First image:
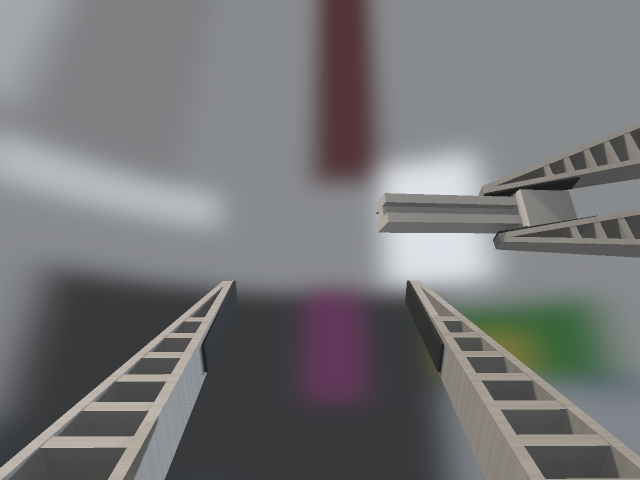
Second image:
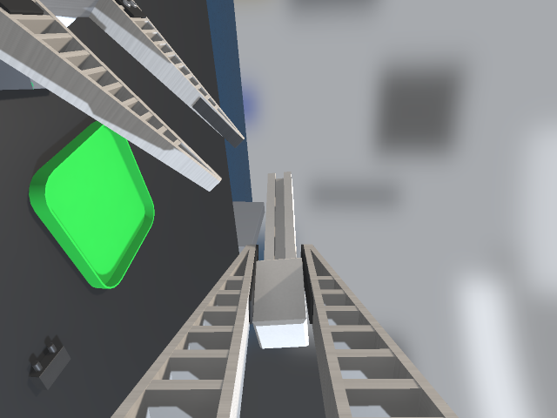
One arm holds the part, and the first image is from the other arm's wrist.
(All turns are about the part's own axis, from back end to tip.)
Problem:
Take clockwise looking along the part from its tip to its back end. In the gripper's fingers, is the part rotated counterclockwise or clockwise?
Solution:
clockwise

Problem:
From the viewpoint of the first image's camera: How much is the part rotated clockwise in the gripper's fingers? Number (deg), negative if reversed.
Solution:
7
